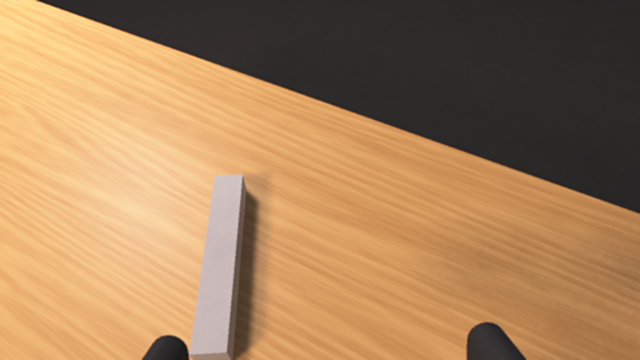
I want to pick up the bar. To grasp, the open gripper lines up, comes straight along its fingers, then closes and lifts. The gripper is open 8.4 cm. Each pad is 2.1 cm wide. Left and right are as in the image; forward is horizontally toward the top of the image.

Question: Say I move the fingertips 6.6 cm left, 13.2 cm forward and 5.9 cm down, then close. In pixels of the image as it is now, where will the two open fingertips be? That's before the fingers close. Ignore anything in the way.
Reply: [149, 169] and [287, 164]

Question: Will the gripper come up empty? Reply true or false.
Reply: true

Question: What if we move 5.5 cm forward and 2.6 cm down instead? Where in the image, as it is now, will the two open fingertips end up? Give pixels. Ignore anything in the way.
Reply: [230, 251] and [424, 243]

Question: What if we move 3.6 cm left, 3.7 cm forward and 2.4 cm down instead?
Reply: [133, 287] and [341, 279]

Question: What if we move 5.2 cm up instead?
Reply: [125, 289] and [524, 273]

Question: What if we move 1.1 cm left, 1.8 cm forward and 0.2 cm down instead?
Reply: [168, 310] and [419, 299]

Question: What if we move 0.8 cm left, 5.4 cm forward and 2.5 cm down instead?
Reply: [211, 252] and [407, 244]
